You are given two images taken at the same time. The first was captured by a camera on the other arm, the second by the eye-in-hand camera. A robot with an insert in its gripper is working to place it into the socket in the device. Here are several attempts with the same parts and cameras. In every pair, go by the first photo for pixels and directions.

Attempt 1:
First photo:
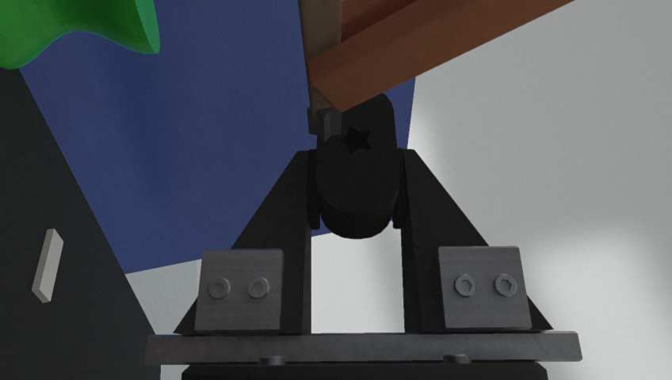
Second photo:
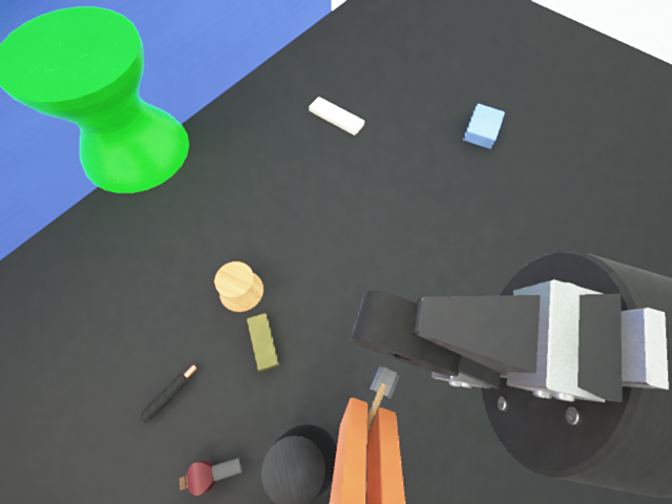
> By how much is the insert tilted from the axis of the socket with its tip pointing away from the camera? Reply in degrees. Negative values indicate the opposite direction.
-7.8
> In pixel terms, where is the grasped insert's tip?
(325, 130)
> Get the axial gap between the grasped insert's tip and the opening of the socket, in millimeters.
5 mm

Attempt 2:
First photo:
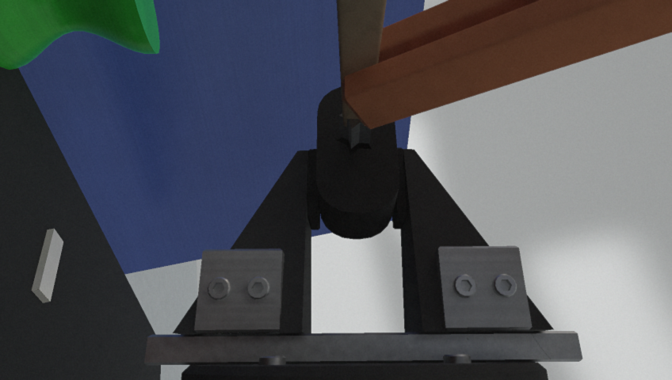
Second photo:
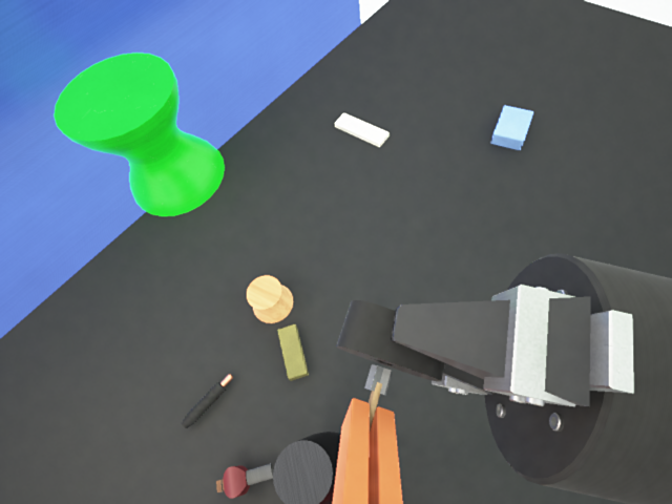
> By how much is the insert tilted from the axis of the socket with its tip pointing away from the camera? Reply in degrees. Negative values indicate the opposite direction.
0.0
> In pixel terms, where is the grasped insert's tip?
(355, 135)
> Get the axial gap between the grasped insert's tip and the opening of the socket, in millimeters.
2 mm
